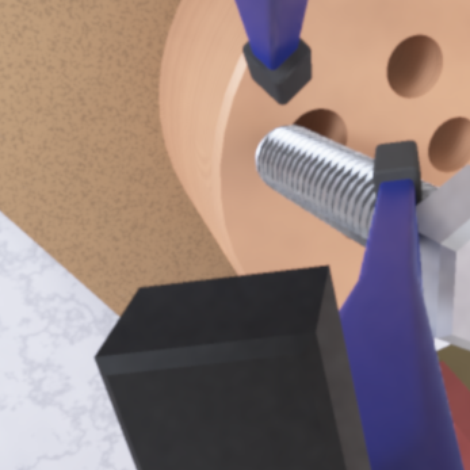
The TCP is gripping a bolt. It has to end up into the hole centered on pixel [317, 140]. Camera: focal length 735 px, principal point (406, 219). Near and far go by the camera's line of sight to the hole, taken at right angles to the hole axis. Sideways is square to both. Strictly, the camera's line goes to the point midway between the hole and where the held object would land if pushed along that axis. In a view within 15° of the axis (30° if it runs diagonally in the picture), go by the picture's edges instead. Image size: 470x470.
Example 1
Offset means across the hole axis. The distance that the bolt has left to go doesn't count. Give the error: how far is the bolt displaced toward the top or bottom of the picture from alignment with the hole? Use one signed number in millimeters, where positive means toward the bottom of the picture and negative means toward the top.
+10 mm
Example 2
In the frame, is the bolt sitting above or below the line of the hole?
Below
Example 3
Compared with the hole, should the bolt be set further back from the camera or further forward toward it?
Further back
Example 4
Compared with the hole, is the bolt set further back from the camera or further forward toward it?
Further forward
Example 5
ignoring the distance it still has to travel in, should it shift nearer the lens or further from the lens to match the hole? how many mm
further from the lens, 10 mm
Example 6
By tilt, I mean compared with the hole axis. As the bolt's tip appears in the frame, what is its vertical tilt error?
Tip tilted down
